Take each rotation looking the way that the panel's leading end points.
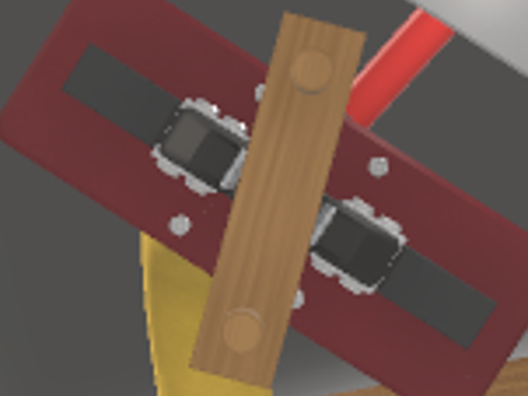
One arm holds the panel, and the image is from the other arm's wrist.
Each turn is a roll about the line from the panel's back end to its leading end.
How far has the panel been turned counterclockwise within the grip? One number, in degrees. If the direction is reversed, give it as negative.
-17

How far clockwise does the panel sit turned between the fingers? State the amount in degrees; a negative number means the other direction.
17
